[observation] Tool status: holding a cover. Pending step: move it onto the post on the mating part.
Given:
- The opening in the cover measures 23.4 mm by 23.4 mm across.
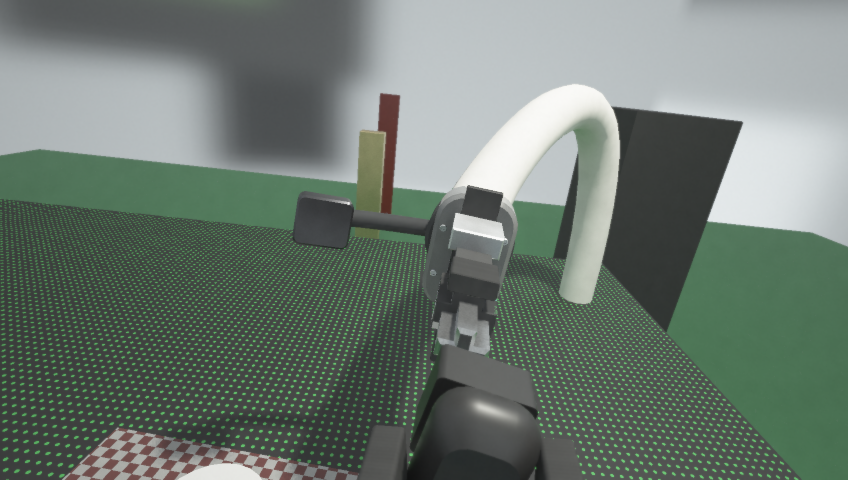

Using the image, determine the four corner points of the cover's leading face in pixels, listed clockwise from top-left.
(442, 341), (533, 372), (498, 439), (415, 411)
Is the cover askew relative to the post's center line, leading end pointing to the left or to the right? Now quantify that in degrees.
0°
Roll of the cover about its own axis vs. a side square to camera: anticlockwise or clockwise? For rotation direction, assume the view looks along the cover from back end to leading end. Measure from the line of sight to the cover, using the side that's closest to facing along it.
Clockwise
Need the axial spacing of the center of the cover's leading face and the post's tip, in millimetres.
25.0 mm
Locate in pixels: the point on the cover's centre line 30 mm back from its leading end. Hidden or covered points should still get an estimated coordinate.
(470, 462)
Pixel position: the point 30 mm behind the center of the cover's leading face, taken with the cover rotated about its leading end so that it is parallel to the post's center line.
(470, 459)
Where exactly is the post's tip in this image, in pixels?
(461, 354)
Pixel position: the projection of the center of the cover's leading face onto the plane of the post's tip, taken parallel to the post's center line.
(472, 353)
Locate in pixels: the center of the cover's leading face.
(471, 392)
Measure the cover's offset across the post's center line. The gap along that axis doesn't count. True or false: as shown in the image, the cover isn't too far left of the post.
True
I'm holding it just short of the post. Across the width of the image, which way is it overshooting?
To the right.
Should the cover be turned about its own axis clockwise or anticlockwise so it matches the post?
Anticlockwise
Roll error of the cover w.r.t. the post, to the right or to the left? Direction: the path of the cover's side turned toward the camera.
Right
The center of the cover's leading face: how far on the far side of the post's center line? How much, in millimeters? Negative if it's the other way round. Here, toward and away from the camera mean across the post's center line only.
-0.8
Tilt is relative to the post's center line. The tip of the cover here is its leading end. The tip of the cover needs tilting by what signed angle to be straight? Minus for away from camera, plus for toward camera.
-2°
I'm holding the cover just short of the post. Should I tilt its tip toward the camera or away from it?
Away from the camera.
